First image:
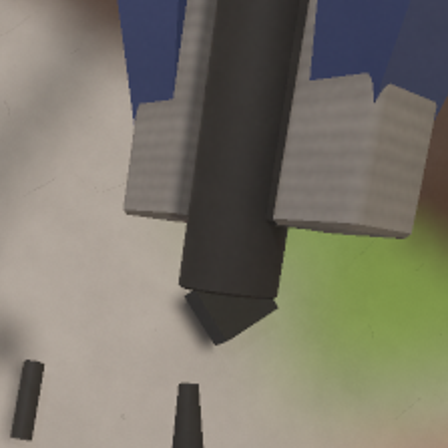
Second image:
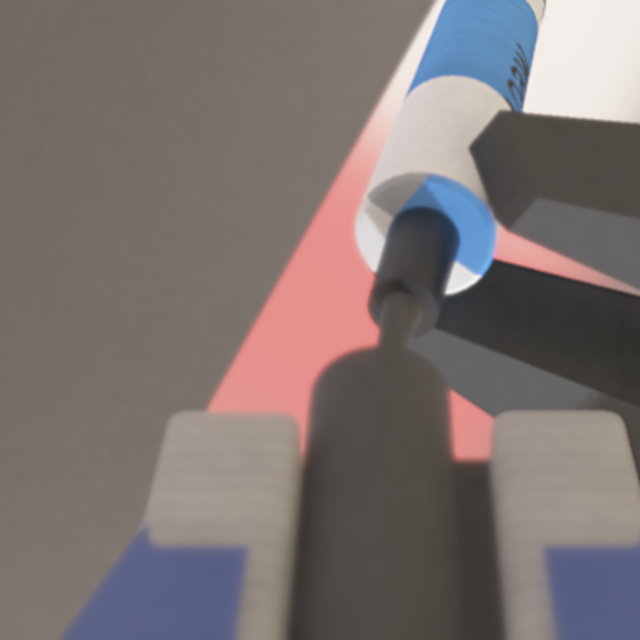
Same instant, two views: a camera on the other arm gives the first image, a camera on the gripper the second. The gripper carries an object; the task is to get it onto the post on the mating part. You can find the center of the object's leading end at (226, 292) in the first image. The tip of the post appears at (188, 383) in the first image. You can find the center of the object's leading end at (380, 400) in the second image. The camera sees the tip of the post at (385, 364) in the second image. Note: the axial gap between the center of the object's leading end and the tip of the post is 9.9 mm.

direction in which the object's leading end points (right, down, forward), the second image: [0.00, -0.46, 0.89]
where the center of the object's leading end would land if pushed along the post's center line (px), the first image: (225, 383)
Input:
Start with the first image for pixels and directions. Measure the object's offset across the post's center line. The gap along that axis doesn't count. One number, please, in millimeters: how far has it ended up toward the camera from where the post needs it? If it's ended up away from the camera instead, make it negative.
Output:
-2 mm
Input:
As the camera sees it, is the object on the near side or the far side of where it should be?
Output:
the far side
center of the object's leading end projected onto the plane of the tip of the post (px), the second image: (403, 323)
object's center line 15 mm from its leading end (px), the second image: (377, 552)
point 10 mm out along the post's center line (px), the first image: (189, 290)
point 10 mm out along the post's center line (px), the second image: (361, 443)
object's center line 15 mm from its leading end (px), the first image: (247, 151)
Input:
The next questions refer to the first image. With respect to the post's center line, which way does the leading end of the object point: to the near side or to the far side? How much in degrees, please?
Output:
7° to the far side
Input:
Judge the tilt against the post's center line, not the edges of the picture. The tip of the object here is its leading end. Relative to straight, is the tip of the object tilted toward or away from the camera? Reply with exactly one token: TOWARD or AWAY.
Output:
AWAY
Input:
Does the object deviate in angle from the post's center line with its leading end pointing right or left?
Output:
left
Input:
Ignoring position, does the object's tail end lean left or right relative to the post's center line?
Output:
right
